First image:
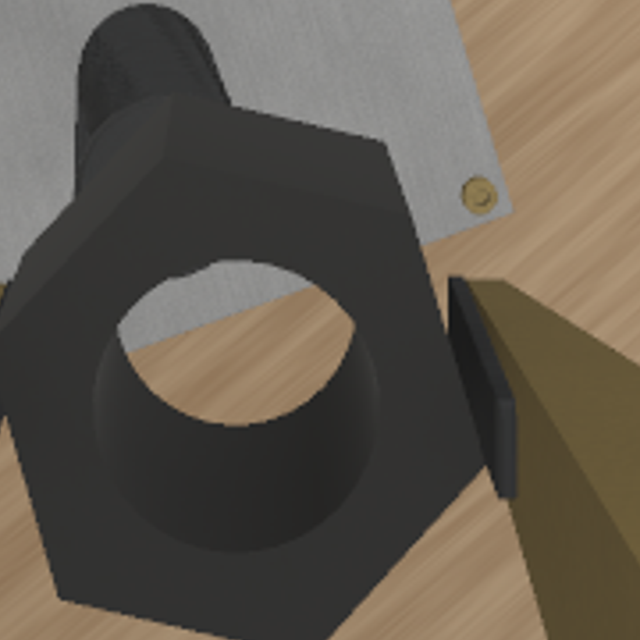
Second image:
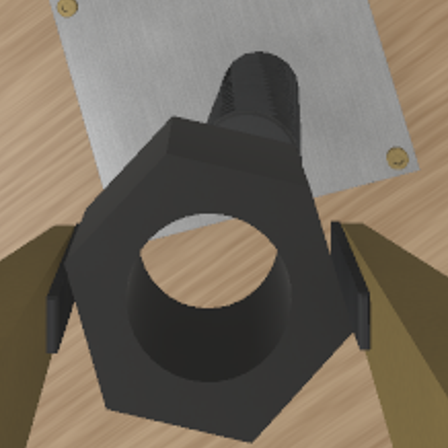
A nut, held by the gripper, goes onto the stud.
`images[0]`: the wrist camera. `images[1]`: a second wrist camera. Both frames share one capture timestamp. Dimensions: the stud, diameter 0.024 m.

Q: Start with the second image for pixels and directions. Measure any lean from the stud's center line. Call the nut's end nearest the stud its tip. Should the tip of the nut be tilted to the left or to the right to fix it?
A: The tip should be tilted to the right.

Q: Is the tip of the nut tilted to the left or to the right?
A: The tip is tilted to the left.

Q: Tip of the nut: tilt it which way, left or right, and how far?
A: 6° to the right

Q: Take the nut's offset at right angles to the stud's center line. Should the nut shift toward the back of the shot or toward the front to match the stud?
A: Toward the front

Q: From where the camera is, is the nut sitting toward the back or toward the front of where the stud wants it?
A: back

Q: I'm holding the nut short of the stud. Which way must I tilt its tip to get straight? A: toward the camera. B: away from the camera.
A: A

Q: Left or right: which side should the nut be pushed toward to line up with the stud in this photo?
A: right
